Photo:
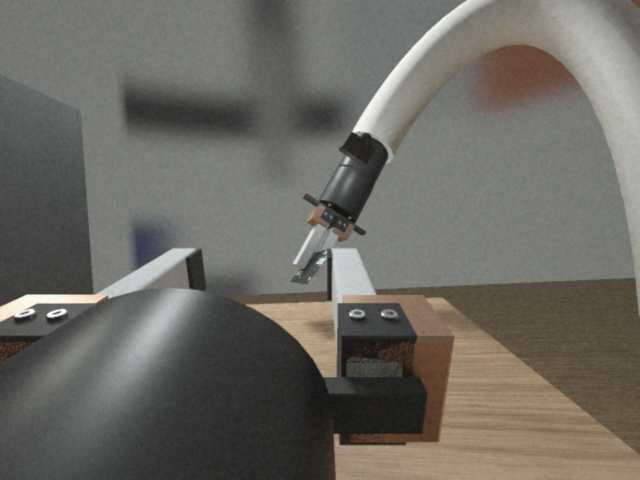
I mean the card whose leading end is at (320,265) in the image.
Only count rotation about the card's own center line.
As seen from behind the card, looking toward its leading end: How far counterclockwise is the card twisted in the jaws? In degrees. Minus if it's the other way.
10
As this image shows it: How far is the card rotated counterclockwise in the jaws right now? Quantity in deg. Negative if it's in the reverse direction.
-10
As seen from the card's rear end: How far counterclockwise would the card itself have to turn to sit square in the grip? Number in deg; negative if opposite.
-10
